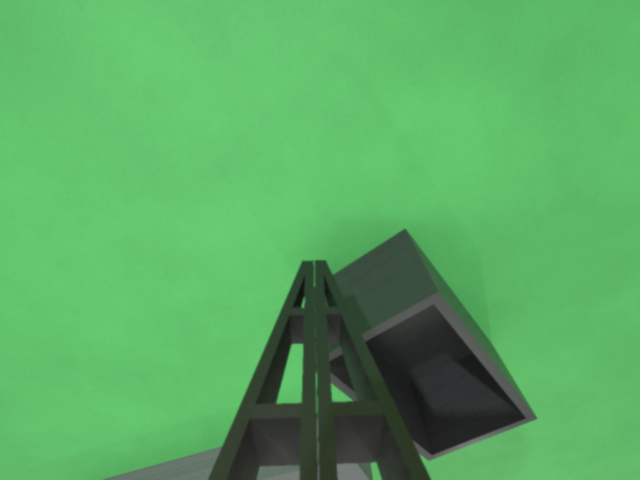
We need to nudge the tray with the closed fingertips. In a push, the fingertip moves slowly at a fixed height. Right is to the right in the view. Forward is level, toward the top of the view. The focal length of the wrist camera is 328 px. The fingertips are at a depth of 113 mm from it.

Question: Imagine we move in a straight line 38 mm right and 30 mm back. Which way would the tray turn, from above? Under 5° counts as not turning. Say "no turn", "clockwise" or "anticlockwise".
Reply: clockwise
